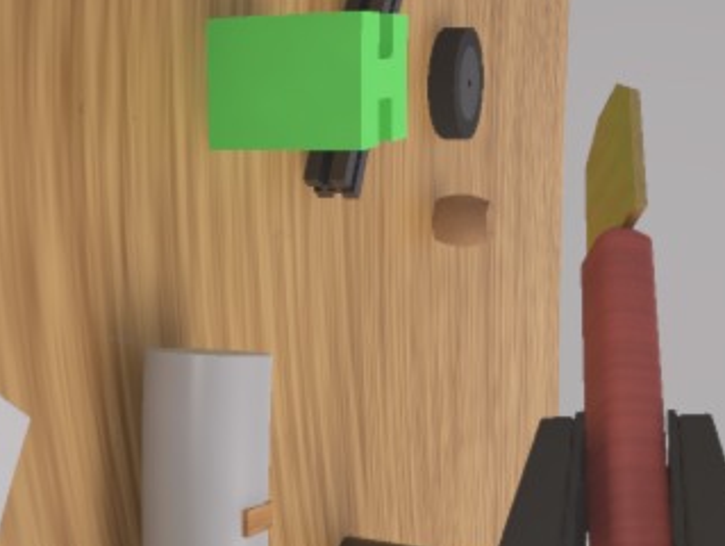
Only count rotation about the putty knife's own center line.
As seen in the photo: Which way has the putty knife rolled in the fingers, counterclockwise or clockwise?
clockwise

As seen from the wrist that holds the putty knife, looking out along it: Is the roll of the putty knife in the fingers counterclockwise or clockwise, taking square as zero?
clockwise

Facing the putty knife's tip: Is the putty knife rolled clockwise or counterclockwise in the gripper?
counterclockwise

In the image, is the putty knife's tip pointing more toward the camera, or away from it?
away

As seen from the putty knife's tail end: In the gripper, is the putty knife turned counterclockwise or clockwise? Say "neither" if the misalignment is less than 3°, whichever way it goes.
clockwise
